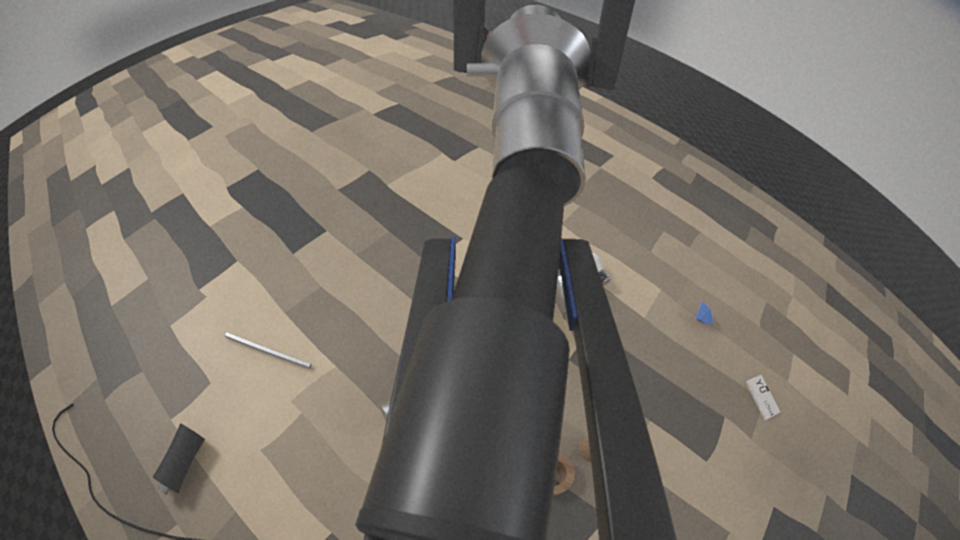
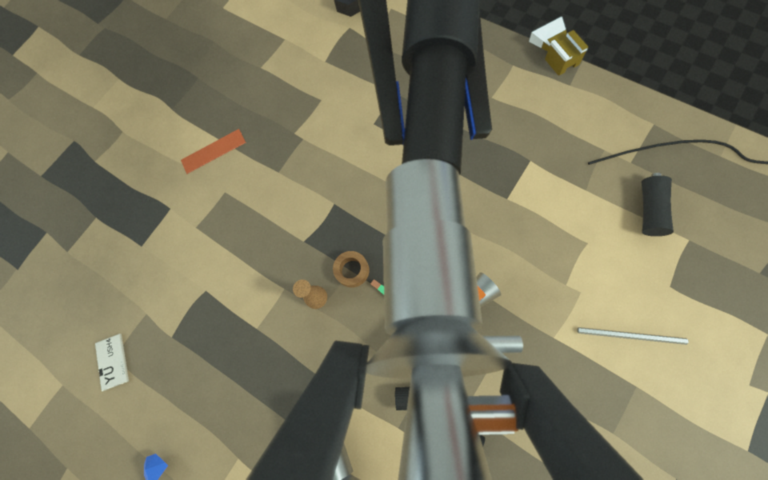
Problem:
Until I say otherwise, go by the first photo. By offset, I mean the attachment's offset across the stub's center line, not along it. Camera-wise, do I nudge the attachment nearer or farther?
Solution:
farther
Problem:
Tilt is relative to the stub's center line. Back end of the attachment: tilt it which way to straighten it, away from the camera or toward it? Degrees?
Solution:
Away from the camera, 11°
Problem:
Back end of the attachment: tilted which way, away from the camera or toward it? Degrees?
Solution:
Toward the camera, 11°
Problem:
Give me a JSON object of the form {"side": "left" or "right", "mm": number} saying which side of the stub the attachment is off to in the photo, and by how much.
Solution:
{"side": "right", "mm": 2.9}
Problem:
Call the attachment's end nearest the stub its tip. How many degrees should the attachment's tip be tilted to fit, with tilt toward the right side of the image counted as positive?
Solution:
-7°
